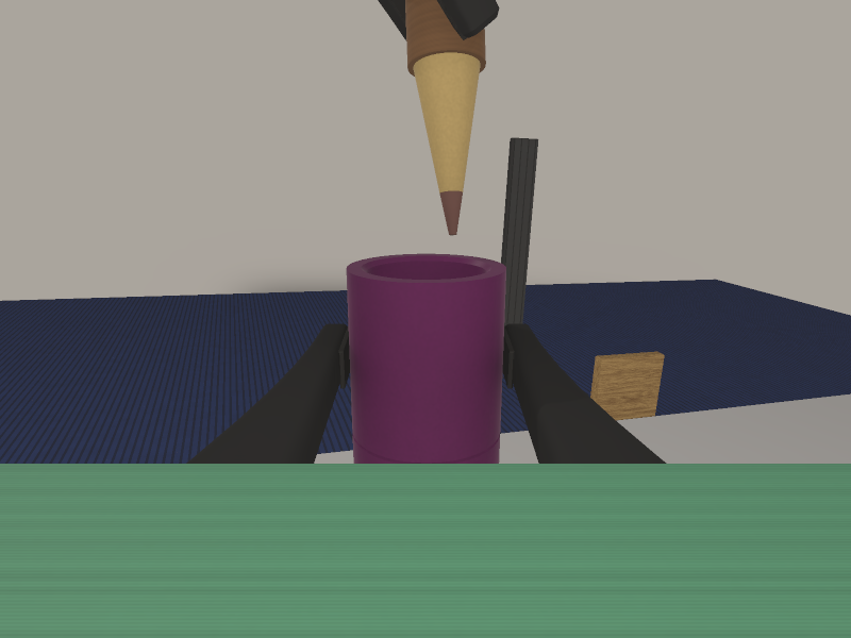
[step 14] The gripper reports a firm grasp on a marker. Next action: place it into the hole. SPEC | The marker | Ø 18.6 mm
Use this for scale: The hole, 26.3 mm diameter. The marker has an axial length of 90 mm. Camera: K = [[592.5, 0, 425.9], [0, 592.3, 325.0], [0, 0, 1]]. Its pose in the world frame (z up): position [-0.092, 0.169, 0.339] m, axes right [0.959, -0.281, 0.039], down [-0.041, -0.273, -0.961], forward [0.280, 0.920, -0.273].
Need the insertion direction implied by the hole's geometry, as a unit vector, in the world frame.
[0.04, -0.01, -1.00]
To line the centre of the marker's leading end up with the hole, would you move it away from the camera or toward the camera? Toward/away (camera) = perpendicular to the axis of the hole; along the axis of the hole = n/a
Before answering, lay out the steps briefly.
Leading end at (452, 234), hole at (426, 266)
Gap along the axis ≈ 4.9 mm
Pushed straight in, it lands at (452, 255)
Its miss has a component of 11.3 px away from the camera
Scale that way ≈ 0.75 px/mm
Offset = 11.3 / 0.75 = 15.1 mm
Answer: toward
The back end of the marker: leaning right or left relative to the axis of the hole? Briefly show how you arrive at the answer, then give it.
Leading end at (452, 234)
30 mm back along its center line: (448, 108)
If it were straight, that would be at (454, 101)
The difference has a component of 5.6 px left
At about 4.31 px/mm, that's 5.6 / 4.31 = 1.3 mm
Its back end leans asin(1.3 / 30) = 2° that way, so its leading end points right
Answer: left
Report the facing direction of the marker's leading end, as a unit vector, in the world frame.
[0.00, -0.26, -0.97]
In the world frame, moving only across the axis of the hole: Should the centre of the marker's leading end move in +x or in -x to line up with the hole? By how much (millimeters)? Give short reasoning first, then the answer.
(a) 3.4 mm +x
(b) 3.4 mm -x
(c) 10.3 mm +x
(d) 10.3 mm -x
Move right ≈ -6.0 mm, along [0.95, -0.30, 0.04]
Move away from the camera ≈ -15.2 mm, along [0.30, 0.95, 0.01]
x: -6.0 × 0.95 + -15.2 × 0.3 = -10.3 mm
Answer: d
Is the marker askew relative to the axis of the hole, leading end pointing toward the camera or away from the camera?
toward
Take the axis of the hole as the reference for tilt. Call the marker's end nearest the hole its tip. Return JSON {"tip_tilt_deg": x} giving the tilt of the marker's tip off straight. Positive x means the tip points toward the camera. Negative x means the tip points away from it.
{"tip_tilt_deg": 14}
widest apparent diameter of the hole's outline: 121 px
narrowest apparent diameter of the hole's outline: 22 px
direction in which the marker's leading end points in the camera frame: [0.04, 1.00, 0.03]
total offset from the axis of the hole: 16.3 mm
